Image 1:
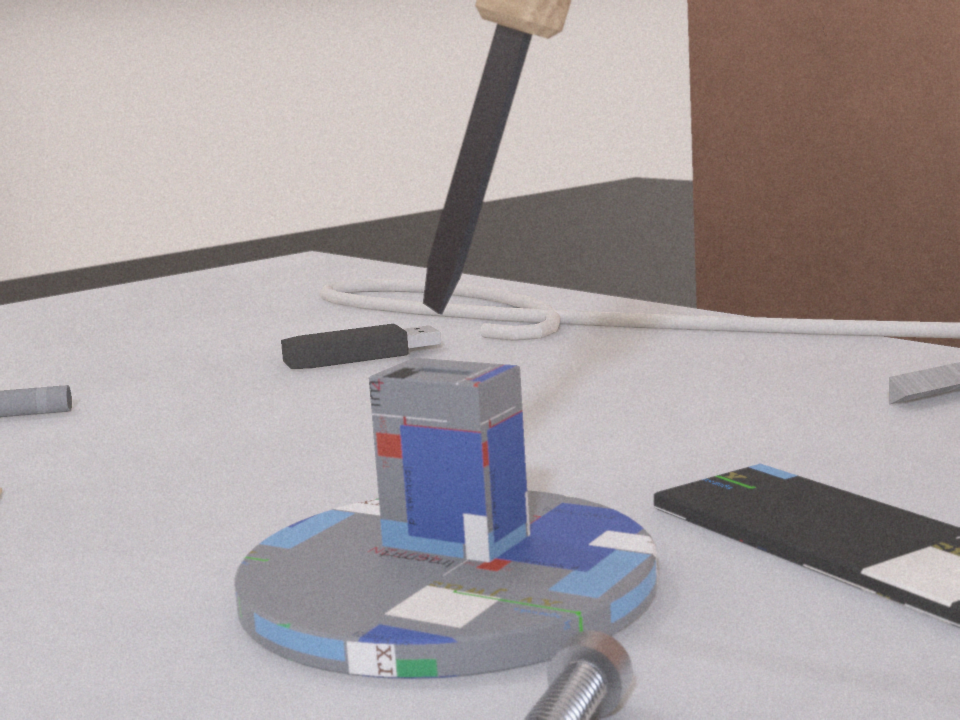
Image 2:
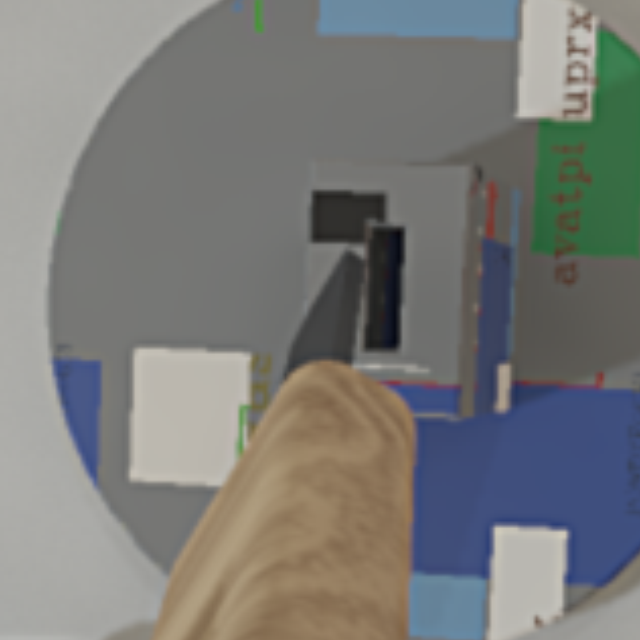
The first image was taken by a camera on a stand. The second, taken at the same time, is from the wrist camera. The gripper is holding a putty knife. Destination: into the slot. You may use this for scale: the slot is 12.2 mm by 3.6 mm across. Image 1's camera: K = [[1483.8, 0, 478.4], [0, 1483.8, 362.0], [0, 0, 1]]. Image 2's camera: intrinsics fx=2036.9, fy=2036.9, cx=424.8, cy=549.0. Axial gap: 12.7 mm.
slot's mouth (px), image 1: (444, 370)
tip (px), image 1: (432, 308)
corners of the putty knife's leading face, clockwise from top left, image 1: (422, 303), (426, 304), (442, 314), (438, 313)
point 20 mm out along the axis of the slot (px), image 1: (437, 269)
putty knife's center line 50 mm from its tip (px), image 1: (507, 53)
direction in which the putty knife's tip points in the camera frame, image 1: [-0.28, 0.93, 0.22]
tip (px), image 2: (332, 280)
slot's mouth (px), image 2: (384, 288)
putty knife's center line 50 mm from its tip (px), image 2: (297, 474)
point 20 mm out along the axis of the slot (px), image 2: (339, 280)
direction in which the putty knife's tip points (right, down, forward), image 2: [0.01, -0.39, 0.92]
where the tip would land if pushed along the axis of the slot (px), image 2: (361, 284)
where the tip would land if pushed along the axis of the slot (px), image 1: (436, 373)

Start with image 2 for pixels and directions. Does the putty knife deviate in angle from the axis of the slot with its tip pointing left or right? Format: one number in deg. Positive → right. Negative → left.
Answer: -9

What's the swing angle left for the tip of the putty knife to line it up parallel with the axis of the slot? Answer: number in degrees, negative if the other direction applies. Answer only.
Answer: -9

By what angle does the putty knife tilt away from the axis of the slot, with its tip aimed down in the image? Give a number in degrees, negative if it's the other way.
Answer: -18

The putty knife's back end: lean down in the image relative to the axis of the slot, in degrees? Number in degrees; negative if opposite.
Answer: 18

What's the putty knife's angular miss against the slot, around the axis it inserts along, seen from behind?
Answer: 30 degrees clockwise

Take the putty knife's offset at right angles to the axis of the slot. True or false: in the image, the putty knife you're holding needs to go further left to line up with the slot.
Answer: False
